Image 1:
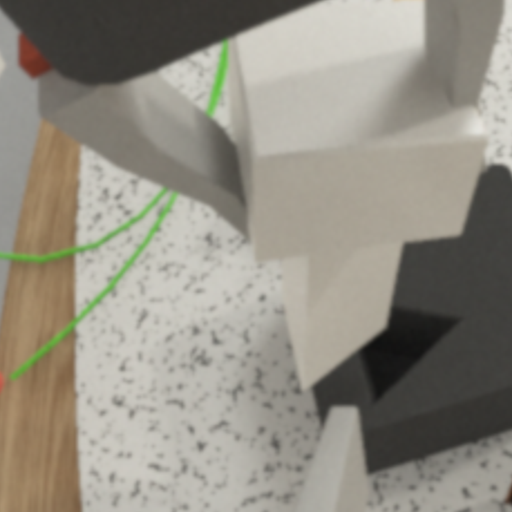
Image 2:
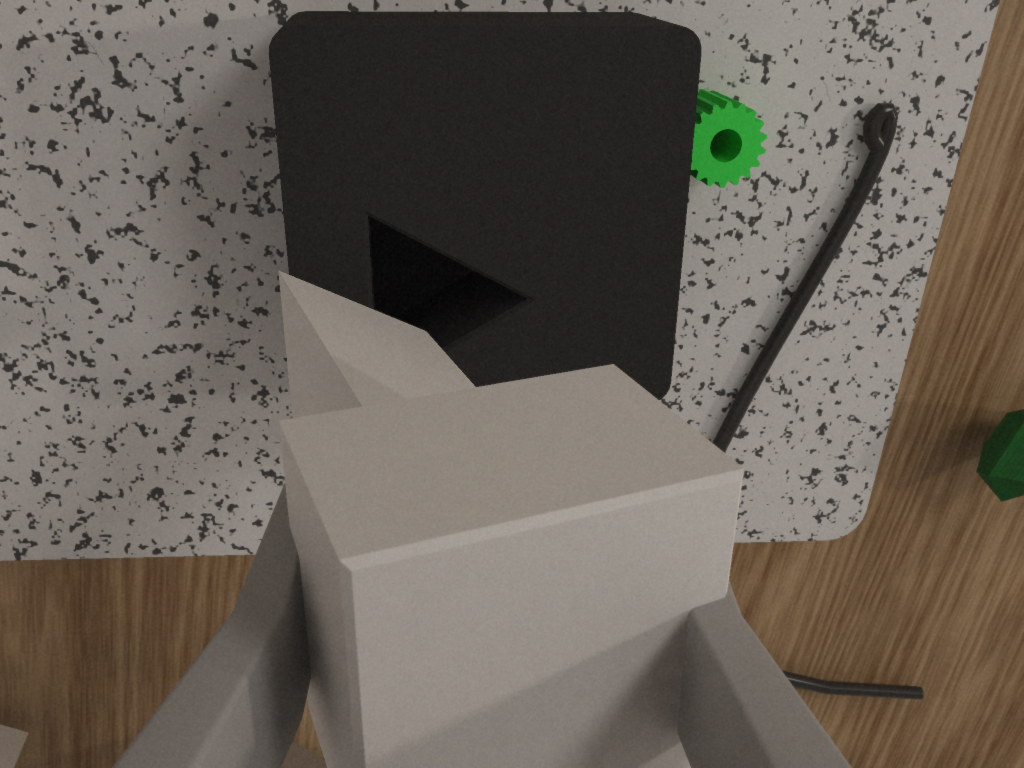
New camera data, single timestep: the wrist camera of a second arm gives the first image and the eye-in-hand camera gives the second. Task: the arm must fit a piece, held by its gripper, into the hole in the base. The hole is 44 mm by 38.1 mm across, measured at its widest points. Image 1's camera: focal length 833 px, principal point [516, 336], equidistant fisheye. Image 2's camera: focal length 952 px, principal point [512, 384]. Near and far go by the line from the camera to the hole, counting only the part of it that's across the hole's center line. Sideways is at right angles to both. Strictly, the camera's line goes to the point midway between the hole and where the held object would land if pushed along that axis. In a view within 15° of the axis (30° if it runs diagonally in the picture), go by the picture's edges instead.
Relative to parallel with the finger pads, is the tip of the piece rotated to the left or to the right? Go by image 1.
Left
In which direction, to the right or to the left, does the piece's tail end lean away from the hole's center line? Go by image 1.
Right
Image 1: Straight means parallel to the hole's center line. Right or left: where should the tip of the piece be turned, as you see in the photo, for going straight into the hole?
right
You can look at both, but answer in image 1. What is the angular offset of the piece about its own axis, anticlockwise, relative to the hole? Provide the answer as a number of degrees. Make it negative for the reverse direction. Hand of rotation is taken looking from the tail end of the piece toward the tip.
0
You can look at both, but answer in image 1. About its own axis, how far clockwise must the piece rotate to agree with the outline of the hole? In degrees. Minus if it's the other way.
0
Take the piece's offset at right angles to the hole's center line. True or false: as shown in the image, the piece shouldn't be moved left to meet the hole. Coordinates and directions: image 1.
True
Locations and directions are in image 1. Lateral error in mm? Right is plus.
-21.5 mm
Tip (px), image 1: [323, 337]
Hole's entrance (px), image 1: [391, 339]
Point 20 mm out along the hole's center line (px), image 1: [382, 312]
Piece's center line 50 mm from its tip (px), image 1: [331, 245]
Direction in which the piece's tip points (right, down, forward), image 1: [-0.24, 0.52, 0.82]
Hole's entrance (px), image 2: [425, 303]
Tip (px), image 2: [334, 344]
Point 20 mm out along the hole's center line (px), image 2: [430, 334]
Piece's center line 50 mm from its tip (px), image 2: [399, 445]
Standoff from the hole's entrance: 18.9 mm
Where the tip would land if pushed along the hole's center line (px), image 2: [336, 314]
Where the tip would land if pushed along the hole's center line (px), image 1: [334, 361]
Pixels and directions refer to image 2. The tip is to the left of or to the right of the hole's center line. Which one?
Left
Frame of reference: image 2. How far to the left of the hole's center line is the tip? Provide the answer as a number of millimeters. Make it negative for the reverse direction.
21.4
